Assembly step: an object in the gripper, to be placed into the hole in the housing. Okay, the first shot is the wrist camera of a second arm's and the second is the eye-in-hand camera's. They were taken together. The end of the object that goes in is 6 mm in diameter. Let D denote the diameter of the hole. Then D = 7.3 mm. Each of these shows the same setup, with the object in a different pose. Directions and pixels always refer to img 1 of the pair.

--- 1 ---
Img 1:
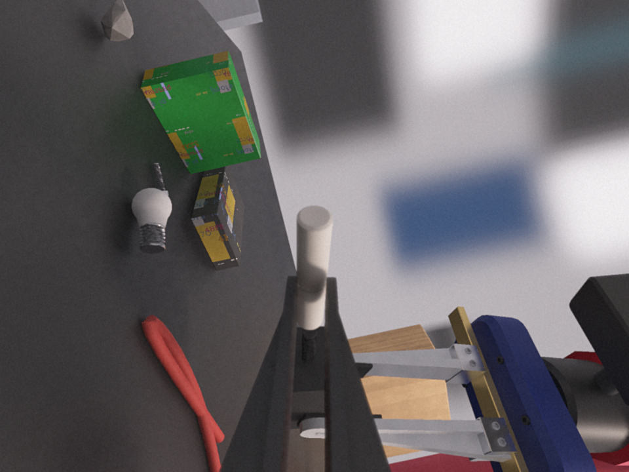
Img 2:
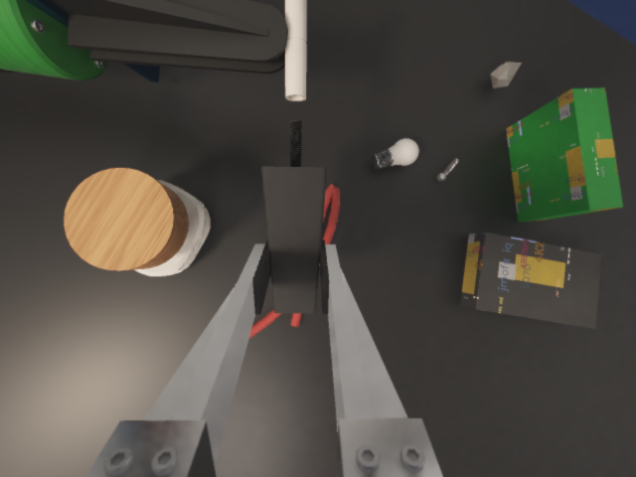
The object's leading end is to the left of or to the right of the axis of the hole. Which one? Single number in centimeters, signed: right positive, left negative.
0.0
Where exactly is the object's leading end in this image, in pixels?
[309, 331]
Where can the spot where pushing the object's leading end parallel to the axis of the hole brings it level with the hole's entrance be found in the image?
[310, 317]

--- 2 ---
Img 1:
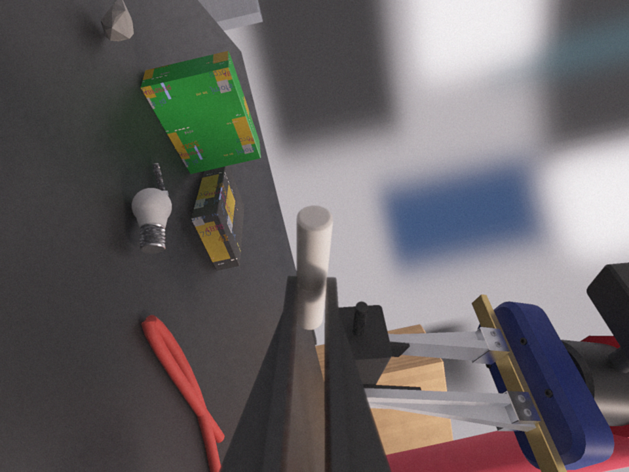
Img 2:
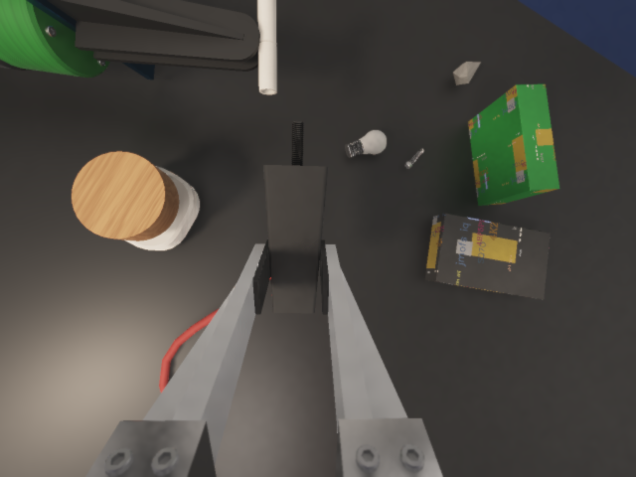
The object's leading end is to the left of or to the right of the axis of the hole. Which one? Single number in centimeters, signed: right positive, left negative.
2.0
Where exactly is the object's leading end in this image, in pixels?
[361, 306]
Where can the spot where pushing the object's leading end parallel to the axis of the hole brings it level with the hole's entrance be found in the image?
[369, 277]

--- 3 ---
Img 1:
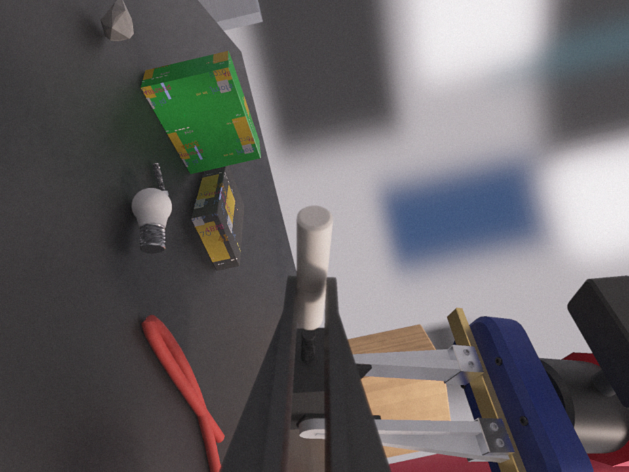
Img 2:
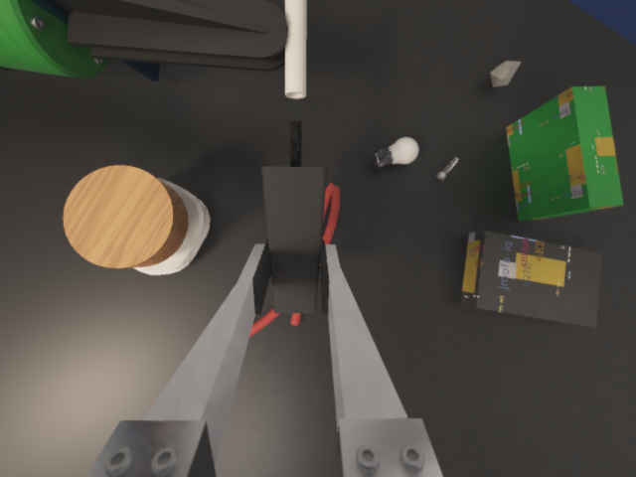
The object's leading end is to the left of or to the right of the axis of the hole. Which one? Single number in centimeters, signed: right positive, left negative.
0.0
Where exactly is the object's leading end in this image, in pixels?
[308, 333]
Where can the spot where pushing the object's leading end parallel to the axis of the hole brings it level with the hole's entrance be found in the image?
[309, 317]

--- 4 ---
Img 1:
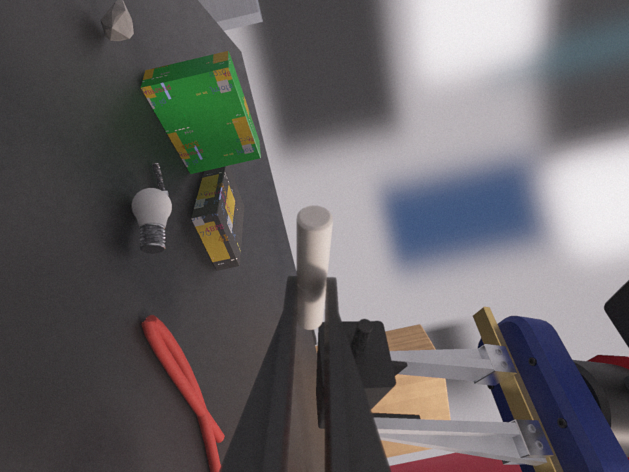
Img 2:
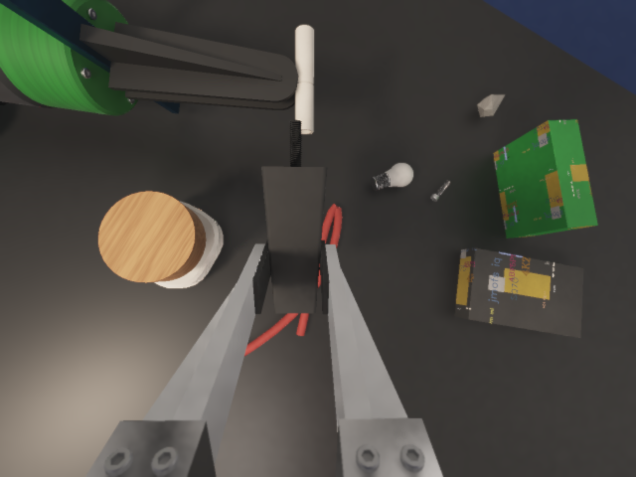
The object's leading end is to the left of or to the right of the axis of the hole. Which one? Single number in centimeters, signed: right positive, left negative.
2.1
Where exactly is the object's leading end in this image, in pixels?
[365, 325]
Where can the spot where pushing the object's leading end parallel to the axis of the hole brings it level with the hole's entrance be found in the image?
[365, 324]

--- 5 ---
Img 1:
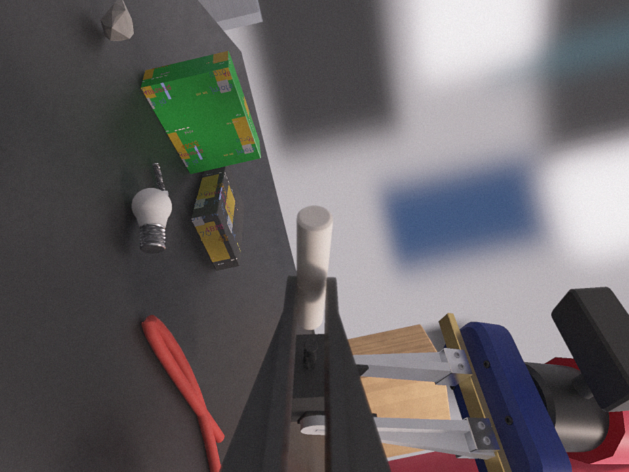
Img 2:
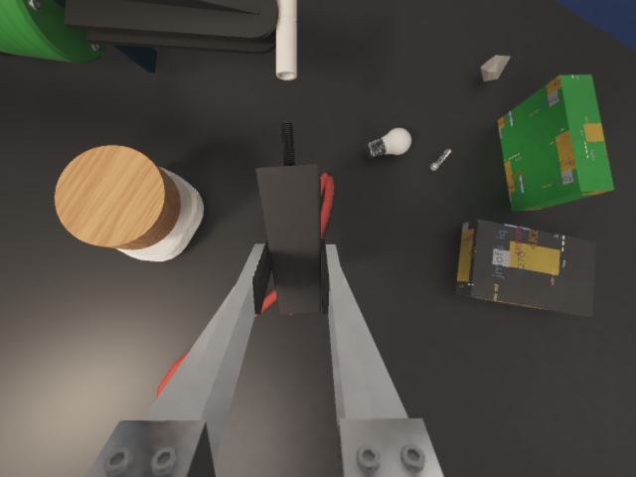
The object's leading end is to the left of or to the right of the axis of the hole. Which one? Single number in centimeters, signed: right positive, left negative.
0.1
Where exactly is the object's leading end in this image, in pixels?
[311, 345]
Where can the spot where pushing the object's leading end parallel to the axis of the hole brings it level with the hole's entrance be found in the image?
[312, 317]
